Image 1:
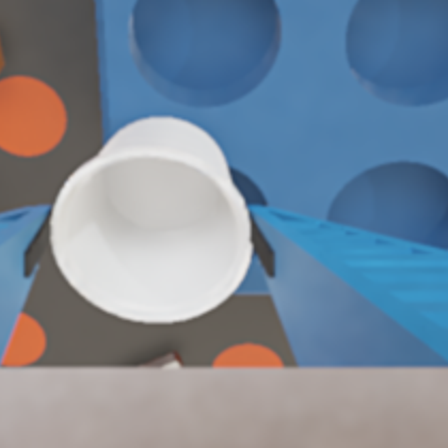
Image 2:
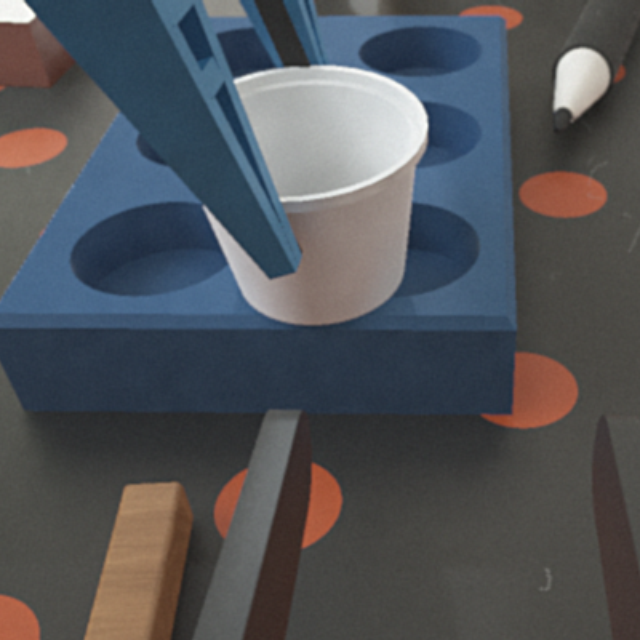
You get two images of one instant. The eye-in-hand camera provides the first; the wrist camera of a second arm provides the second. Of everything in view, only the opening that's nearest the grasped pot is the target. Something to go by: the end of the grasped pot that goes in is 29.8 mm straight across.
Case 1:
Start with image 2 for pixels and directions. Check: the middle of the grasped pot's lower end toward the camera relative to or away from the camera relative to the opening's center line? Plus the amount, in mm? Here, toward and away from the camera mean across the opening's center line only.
Toward, 7 mm
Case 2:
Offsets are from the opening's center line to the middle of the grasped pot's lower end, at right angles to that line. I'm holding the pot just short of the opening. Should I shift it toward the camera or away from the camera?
I should shift it away from the camera.
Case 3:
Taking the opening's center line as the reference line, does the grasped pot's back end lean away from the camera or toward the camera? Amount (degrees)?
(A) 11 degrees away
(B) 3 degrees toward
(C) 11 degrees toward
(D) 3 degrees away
B
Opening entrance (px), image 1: (202, 221)
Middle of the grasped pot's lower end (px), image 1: (162, 177)
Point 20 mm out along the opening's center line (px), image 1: (203, 268)
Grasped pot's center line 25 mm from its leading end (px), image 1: (151, 233)
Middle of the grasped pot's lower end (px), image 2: (322, 270)
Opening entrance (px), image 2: (395, 246)
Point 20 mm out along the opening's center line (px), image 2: (387, 147)
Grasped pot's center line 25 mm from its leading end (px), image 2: (302, 144)
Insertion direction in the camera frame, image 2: [0.02, 0.69, 0.72]
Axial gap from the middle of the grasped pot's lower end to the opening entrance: 1 mm
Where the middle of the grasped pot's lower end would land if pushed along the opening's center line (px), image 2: (322, 274)
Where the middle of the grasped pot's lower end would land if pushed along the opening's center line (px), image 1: (163, 175)
